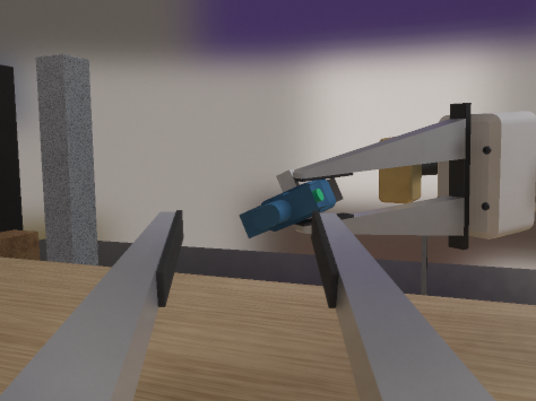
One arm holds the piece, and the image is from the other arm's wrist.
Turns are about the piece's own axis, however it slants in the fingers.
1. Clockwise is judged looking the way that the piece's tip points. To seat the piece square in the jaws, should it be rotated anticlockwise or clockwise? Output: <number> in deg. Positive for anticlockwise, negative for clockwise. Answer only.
+23

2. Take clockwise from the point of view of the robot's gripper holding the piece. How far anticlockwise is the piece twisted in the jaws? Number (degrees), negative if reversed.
-23

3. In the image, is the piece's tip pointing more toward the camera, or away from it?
toward

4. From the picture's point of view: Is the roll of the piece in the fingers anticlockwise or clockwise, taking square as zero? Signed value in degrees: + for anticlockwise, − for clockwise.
+23
